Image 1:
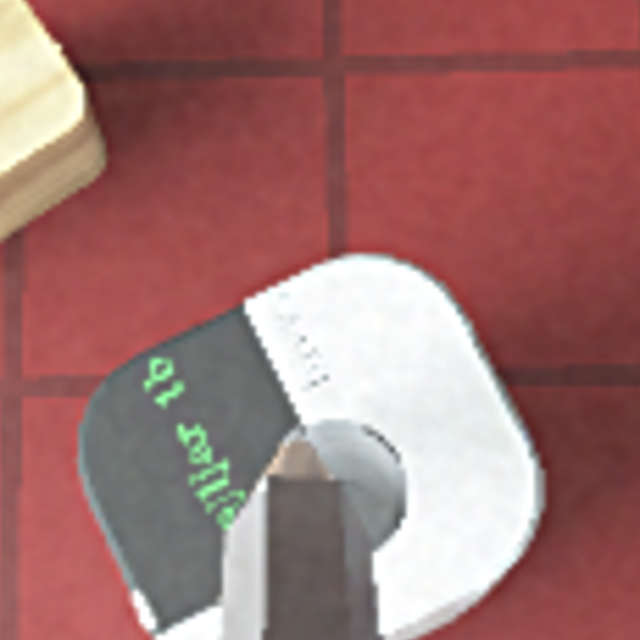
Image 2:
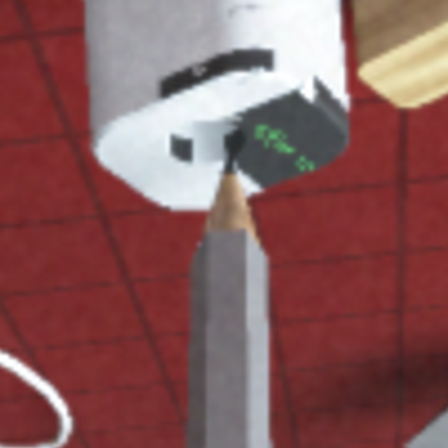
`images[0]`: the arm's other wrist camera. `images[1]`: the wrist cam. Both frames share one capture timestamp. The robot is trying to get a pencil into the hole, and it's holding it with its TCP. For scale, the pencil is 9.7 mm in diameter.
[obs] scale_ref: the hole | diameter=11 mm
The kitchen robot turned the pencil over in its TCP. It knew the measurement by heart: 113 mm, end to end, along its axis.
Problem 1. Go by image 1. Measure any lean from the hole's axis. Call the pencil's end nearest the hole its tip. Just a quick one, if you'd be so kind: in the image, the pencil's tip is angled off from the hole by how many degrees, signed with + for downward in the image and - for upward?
-26°

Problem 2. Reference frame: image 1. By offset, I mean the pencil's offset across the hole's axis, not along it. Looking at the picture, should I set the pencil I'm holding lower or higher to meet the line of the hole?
lower

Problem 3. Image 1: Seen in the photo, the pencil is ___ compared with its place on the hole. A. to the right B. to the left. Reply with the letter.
B

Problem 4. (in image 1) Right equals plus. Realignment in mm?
2.9 mm
